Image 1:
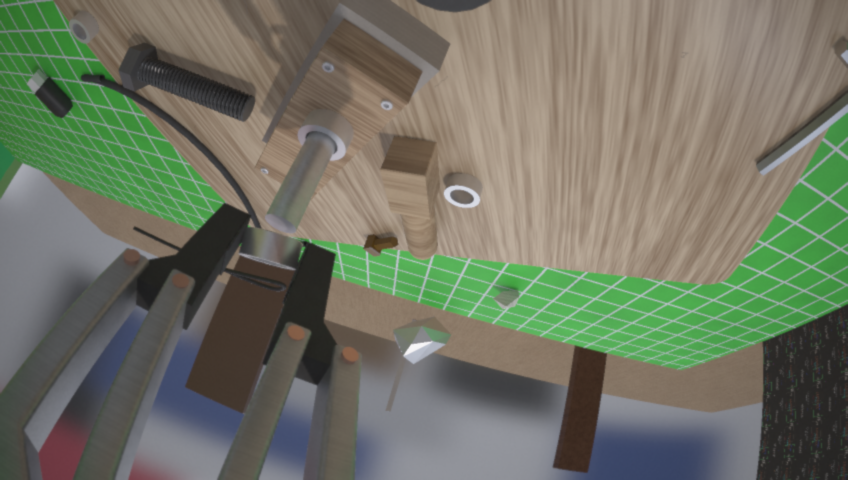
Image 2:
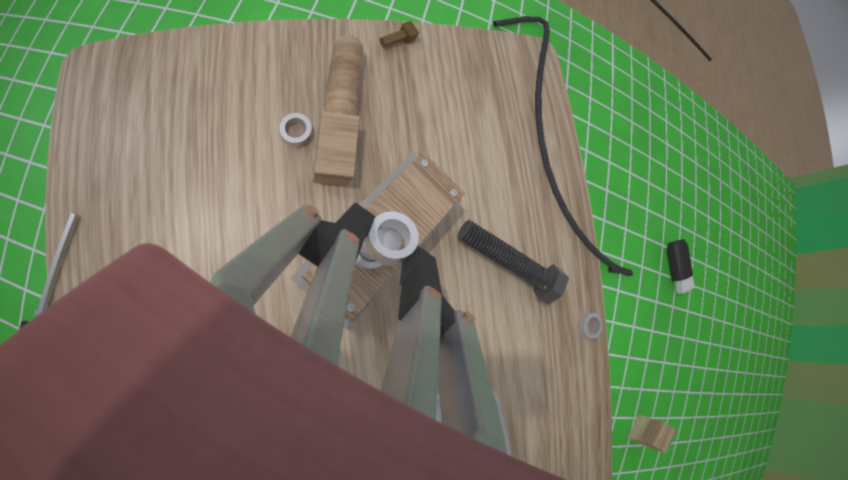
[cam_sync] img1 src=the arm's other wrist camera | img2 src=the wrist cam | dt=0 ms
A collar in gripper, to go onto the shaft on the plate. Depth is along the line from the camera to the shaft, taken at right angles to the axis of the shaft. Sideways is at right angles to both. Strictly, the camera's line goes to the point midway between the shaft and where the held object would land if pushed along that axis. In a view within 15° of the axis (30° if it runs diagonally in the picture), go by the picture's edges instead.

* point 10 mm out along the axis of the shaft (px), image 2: [393, 238]
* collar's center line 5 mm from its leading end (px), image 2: [391, 238]
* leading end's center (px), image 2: [389, 242]
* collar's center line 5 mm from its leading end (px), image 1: [270, 250]
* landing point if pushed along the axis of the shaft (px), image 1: [280, 222]
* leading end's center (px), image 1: [274, 235]

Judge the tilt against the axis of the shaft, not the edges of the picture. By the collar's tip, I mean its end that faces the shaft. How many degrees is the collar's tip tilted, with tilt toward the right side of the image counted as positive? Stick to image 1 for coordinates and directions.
-10°

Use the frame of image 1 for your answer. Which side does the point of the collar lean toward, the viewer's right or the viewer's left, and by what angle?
The viewer's left, 10°
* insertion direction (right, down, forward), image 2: [-0.32, 0.11, 0.94]
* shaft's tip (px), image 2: [388, 241]
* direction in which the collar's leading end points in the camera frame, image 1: [0.21, -0.96, 0.20]
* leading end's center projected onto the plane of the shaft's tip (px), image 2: [385, 244]
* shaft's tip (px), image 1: [280, 224]
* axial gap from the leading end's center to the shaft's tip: 5.5 mm
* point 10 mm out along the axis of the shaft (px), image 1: [268, 248]

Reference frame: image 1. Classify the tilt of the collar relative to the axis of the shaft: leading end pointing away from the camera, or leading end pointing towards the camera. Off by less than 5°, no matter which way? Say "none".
towards

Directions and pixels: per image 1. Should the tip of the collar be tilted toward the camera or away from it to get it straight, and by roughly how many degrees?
Away from the camera, 13°
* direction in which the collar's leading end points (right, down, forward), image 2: [-0.30, 0.38, 0.88]

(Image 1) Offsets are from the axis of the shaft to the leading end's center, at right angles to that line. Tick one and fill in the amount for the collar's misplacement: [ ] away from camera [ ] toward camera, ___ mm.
Toward camera, 1.7 mm

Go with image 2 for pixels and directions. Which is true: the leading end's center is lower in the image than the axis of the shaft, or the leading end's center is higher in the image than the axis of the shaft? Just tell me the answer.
lower

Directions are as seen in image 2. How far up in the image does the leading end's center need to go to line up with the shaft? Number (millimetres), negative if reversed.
1.4

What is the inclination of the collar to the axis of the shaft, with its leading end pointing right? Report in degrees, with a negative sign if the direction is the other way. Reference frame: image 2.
0

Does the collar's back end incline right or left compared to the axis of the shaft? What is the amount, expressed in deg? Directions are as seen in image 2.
0°
